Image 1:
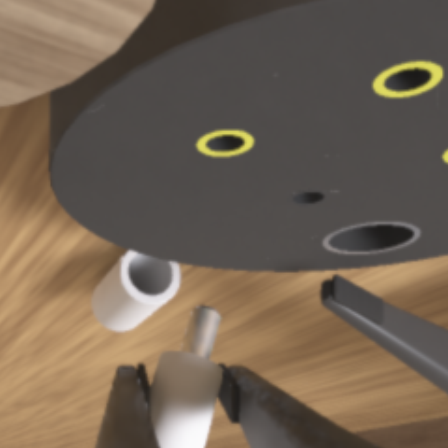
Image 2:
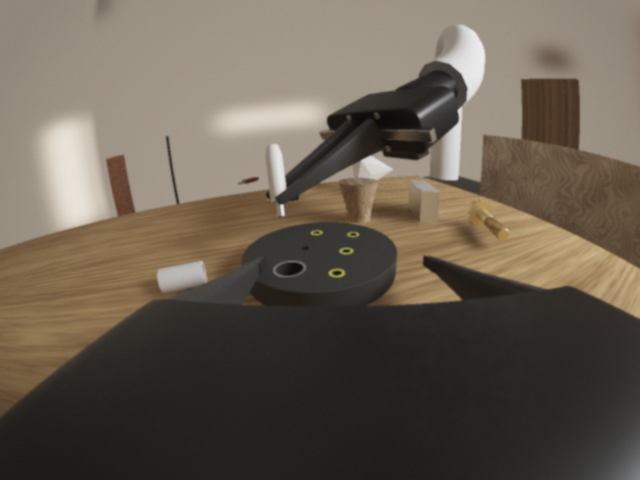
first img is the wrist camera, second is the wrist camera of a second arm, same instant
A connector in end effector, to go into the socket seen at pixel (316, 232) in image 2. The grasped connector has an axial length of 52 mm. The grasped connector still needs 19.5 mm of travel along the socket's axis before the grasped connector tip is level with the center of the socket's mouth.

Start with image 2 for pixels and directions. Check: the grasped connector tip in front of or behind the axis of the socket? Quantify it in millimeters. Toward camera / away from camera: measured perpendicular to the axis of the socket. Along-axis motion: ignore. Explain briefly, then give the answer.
Image 2: leading end at x=281, y=217, socket at x=316, y=232
Image 1: leading end at x=207, y=310, socket at x=225, y=143
Let g be the gap along the axis, d the offset away from image 2's camera, and s the offset to the right in image 2
s ≈ -24.7 mm
In image 2 it looks 12.7 mm out along the axis: 0.93 g + 0.37 d + 0.02 s = 12.7
In image 1 it looks -4.6 mm across the axis (right is positive): -0.79 d + 0.61 s = -4.6
Solving: g = 19.5 mm, d = -13.2 mm
Answer: In front, 13.2 mm
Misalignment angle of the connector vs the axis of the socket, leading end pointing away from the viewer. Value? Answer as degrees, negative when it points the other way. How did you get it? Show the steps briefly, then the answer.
If it were straight, the connector would be seen about 73° from end-on
It's seen about 91° from end-on
Its back end leans 91 - 73 = 18° away from the viewer, so its leading end points toward the viewer
Answer: -18
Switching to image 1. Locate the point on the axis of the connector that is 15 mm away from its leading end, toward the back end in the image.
x=185, y=385
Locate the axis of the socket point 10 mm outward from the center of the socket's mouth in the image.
x=227, y=203
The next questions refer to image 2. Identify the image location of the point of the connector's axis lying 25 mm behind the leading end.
x=276, y=181
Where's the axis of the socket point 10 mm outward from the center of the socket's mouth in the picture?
x=315, y=220
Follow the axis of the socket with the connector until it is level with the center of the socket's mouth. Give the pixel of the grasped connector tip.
x=284, y=242
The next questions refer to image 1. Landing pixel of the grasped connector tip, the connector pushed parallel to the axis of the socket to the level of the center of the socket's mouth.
x=203, y=211
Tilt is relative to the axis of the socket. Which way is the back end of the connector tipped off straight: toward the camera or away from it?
The back end is tipped toward the camera.
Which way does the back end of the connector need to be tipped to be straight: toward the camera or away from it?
The back end needs to be tipped away from the camera.
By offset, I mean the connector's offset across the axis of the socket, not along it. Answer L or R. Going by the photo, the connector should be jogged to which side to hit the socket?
R
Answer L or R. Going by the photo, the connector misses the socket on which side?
L
